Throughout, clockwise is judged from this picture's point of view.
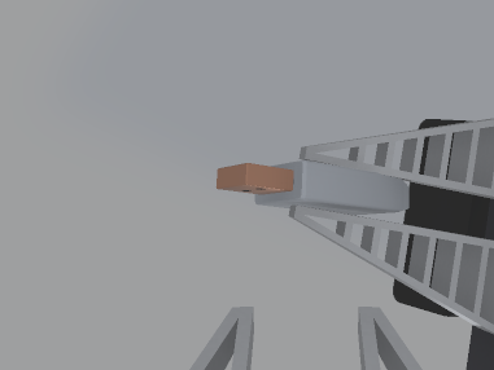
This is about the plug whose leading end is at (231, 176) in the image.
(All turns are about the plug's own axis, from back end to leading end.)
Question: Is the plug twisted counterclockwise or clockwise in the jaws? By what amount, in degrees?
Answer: counterclockwise, 10.0°
